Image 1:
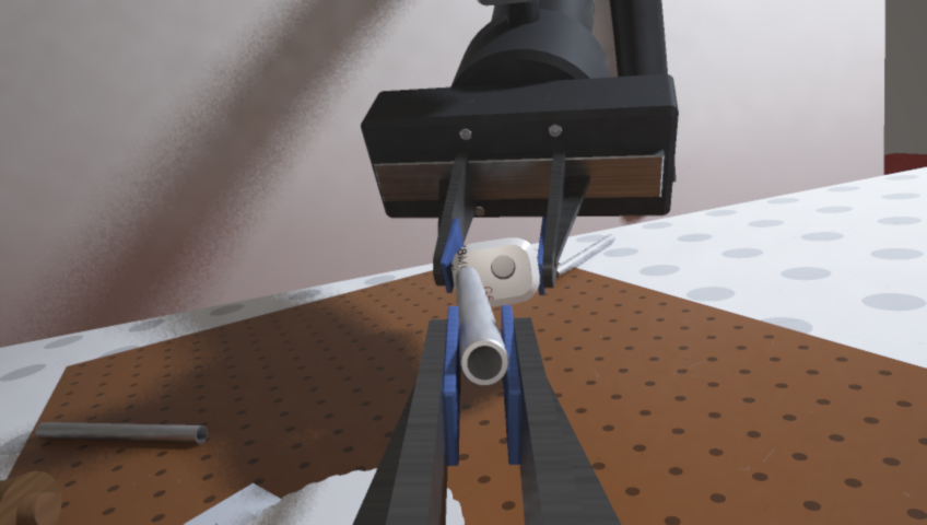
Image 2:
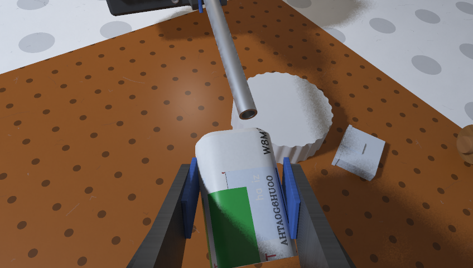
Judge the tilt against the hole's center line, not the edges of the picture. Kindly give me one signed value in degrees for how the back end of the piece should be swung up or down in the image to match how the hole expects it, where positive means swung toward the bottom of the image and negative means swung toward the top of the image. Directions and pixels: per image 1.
-4.8°
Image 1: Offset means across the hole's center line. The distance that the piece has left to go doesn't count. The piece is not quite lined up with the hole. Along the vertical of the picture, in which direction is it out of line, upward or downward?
Downward
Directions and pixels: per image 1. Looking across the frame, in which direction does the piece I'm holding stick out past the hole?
To the left.
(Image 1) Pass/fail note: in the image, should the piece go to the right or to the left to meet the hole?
To the right
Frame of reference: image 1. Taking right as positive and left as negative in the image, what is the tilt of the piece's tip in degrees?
-4.6°
